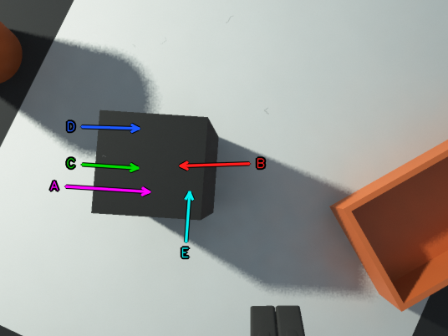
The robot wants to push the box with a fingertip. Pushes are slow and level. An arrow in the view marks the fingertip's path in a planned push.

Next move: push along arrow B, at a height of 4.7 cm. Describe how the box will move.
It slides along with almost no turn.
